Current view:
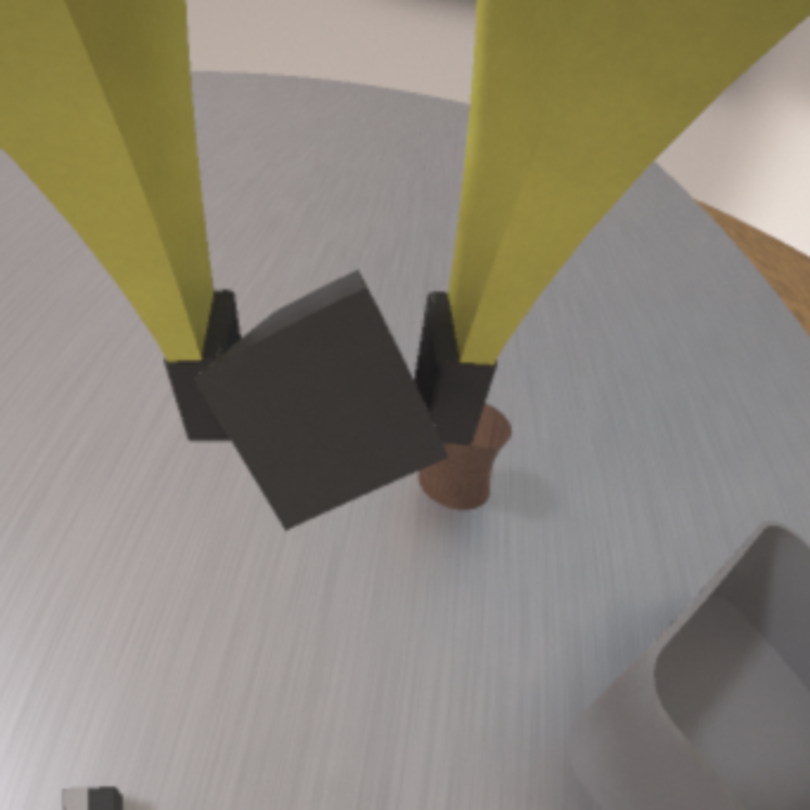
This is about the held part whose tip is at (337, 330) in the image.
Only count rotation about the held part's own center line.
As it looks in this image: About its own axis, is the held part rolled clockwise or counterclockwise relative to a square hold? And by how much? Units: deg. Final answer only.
Counterclockwise, 27.9°

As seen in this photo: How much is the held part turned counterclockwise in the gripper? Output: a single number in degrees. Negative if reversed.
27.9
